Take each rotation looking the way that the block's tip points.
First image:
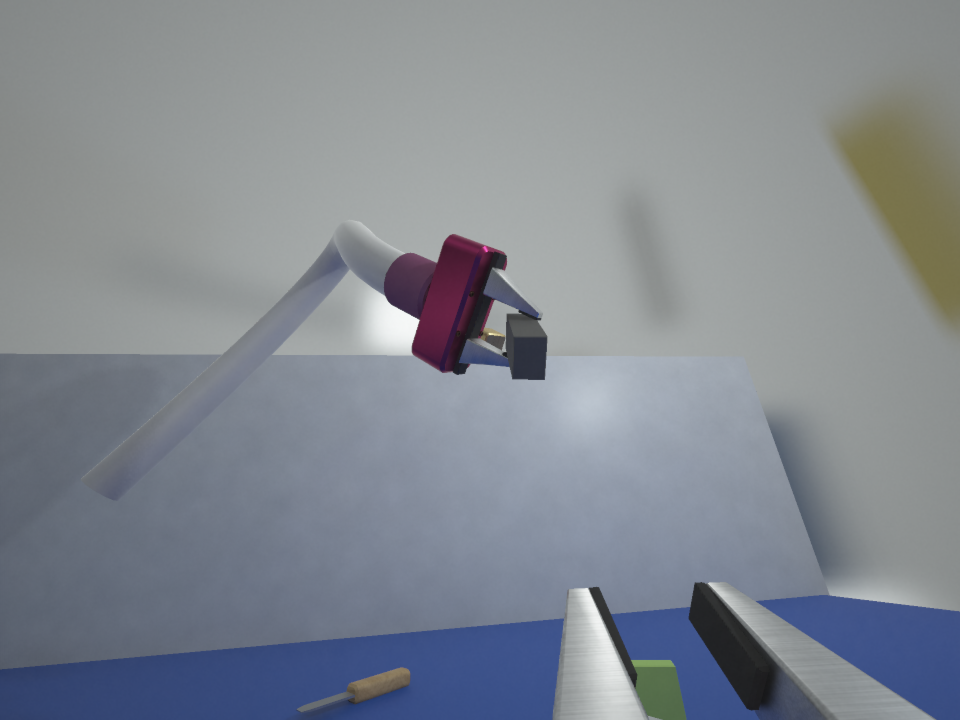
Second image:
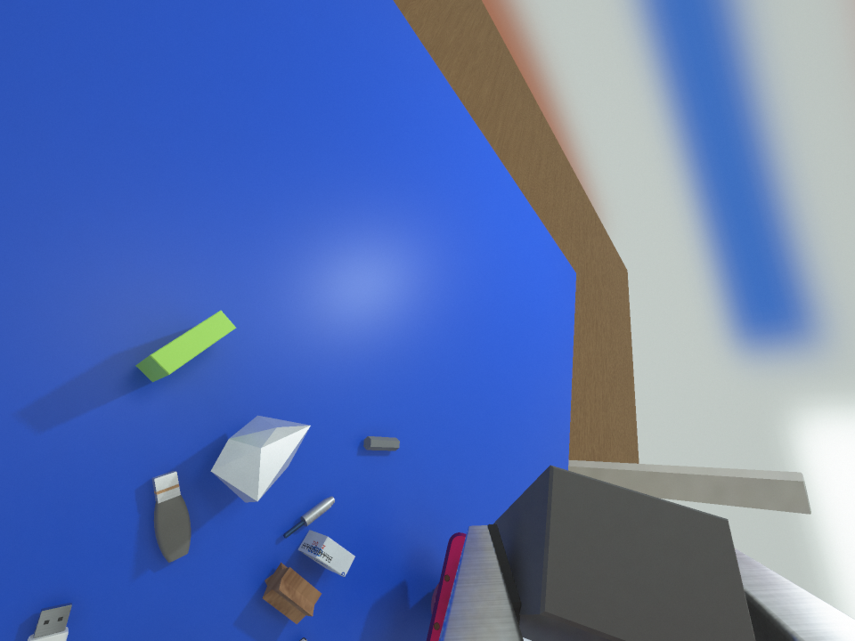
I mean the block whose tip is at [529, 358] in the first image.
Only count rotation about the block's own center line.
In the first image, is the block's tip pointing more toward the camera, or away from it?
Toward

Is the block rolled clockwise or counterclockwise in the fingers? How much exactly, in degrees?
Clockwise, 19°

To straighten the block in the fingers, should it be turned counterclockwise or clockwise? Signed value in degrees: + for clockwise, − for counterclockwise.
-19
